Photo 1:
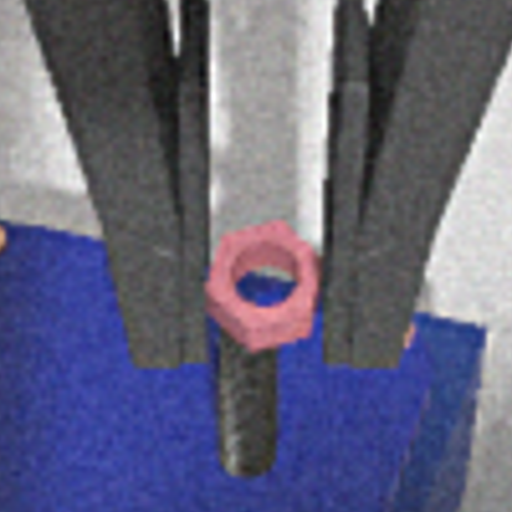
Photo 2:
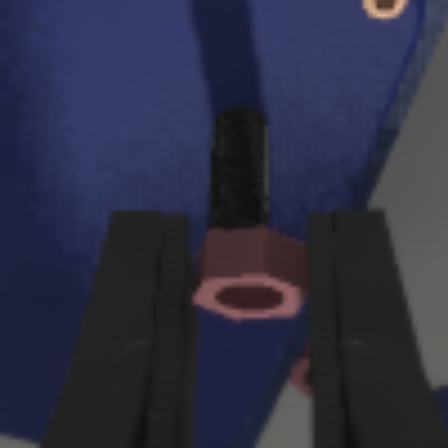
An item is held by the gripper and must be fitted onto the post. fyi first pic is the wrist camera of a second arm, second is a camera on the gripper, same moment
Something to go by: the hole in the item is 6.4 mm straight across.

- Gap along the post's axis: 2.3 mm
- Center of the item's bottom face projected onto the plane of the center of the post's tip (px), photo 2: [252, 233]
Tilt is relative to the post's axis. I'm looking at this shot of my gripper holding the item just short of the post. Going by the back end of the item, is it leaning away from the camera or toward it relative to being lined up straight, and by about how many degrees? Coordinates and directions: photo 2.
Away from the camera, 20°
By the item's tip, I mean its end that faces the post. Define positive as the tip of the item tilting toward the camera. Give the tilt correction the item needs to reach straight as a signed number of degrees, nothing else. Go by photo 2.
-20
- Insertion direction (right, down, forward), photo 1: [0.02, 0.54, 0.84]
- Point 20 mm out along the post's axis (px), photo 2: [232, 398]
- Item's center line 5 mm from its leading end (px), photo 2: [250, 296]
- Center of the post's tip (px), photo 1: [249, 326]
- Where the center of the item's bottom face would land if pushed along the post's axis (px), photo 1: [265, 316]
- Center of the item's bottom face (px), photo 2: [251, 249]
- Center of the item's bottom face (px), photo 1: [266, 298]
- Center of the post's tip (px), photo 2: [237, 242]
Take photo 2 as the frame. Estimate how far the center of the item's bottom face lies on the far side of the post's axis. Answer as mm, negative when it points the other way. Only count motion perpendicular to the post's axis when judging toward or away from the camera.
-1.3
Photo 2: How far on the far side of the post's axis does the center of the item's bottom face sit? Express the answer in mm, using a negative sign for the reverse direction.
-1.3
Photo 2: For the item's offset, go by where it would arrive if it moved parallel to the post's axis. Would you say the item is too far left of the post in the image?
No
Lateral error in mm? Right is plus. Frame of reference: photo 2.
1.4 mm
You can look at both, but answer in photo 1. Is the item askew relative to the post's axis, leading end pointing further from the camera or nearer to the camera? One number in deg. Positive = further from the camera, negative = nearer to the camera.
20
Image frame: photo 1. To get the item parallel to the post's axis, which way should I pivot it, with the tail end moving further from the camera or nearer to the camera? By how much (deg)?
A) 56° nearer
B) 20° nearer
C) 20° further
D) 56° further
C
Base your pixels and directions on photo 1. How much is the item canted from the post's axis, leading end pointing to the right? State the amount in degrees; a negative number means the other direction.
2
